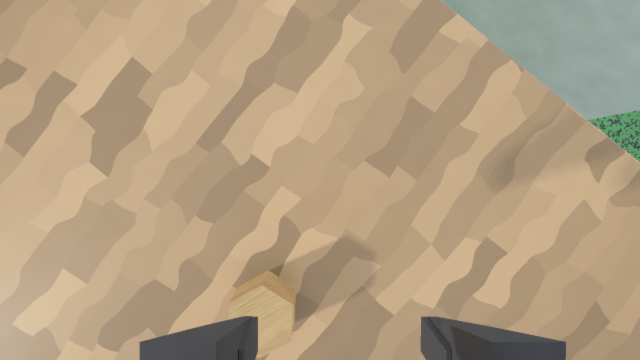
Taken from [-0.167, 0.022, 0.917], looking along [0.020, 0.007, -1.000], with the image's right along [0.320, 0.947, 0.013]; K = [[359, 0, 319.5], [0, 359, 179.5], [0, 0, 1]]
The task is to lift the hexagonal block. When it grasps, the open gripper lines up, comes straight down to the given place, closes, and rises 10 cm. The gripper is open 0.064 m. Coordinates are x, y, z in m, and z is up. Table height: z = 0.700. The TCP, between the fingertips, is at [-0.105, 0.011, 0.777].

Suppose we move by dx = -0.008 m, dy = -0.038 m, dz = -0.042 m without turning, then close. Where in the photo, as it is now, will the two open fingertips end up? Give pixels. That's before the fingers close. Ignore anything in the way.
[194, 306] and [320, 306]

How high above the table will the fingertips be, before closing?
0.035 m

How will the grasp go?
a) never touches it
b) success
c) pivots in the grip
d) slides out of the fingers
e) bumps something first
a
